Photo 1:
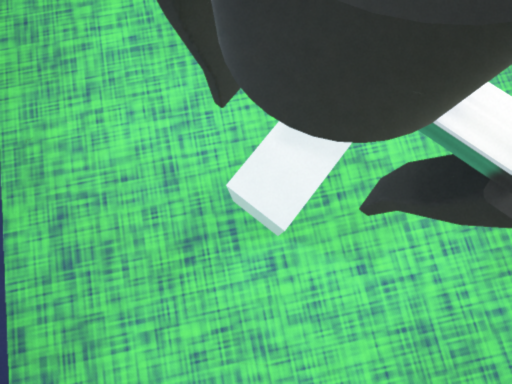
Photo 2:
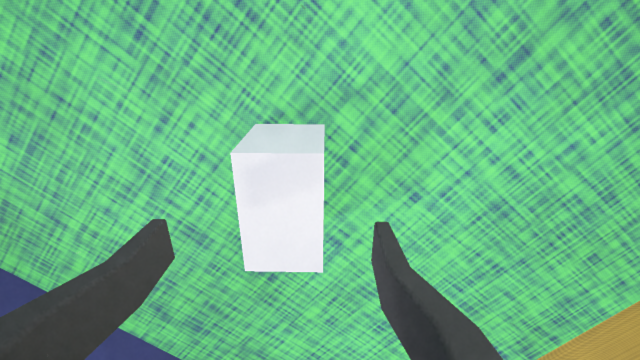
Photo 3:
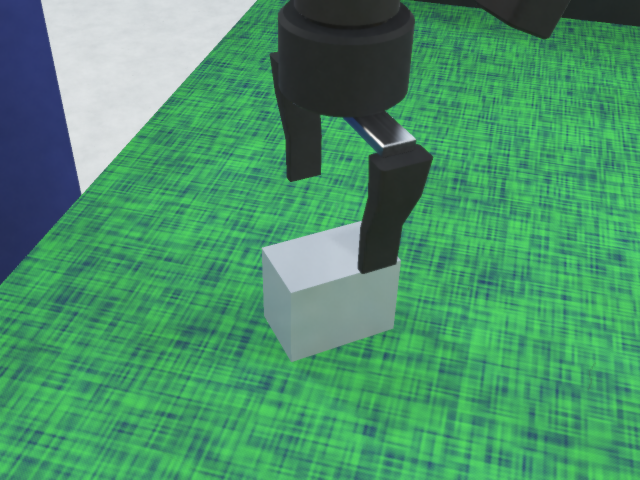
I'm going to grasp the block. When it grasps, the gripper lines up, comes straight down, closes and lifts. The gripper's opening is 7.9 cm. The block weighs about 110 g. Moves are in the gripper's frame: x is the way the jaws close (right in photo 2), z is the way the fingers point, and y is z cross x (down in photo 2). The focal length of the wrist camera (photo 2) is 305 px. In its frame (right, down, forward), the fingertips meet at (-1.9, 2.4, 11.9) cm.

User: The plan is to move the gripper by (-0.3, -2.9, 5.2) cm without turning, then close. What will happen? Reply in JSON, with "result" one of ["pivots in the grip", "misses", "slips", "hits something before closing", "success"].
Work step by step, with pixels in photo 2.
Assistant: Open fingertips: (201, 131) and (357, 132)
Their height above the table: 2.1 cm
Way in: clear.
The fingers overlap it by 2.9 cm from their tips.
Width at the pads: 3.9 cm
Once gripped, the pads press on it head-on.
Weight: about 110 g
Center of mass: (287, 193), 3.0 cm horizontally from the middle of where it's gripped
The pads can hold that.
Answer: {"result": "success"}

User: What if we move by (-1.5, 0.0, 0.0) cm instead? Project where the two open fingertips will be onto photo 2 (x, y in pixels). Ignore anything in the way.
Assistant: (131, 239) and (332, 242)

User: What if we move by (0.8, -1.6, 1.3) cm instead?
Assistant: (196, 188) and (390, 190)

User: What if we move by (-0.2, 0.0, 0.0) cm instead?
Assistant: (165, 239) and (367, 242)
